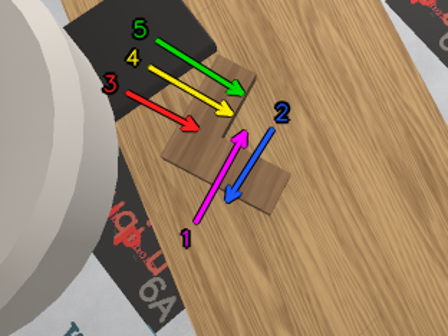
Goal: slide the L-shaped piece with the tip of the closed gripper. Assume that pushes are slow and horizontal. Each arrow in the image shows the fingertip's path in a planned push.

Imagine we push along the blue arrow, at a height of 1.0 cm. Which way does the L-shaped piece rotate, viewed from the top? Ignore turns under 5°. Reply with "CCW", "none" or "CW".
CW
